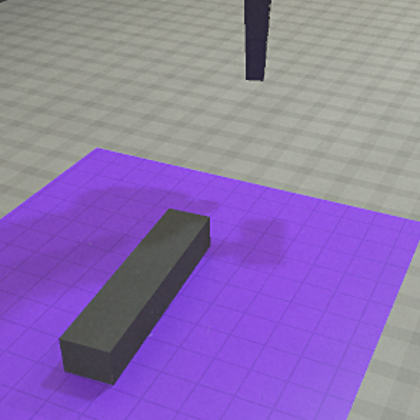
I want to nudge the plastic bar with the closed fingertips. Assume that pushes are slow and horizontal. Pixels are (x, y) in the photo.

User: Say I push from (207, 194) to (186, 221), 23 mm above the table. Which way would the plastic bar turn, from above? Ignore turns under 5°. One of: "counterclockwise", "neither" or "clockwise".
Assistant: neither
